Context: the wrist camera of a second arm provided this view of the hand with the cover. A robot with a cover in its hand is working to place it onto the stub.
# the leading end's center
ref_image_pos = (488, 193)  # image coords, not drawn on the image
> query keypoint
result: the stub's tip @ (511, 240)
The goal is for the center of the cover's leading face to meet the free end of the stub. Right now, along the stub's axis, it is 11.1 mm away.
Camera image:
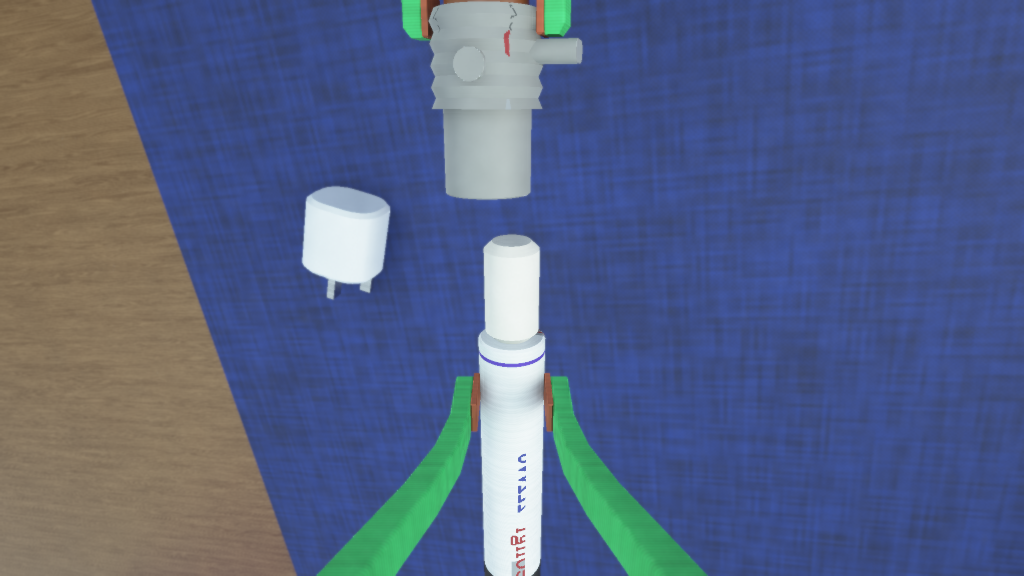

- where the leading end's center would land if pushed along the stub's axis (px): (489, 238)
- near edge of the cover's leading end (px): (487, 199)
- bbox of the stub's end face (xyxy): [492, 234, 531, 246]
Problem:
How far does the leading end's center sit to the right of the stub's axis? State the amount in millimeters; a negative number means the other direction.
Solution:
-5.4
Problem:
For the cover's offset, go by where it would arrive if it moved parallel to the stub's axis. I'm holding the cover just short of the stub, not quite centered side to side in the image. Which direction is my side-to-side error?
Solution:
Leftward.
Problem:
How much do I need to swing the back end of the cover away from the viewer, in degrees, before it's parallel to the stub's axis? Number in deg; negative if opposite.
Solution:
-5.0
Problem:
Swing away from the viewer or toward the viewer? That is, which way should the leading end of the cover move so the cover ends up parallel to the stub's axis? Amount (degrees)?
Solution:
away, 5.0 deg
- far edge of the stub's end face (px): (511, 234)
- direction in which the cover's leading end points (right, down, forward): [0.00, 0.95, 0.30]
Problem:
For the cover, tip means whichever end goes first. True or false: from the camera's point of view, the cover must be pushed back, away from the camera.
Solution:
False
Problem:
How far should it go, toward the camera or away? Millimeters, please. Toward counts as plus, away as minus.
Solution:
+2.0 mm
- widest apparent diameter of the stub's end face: 39 px
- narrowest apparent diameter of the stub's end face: 12 px
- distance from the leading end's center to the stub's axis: 5.7 mm
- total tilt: 5.0 deg
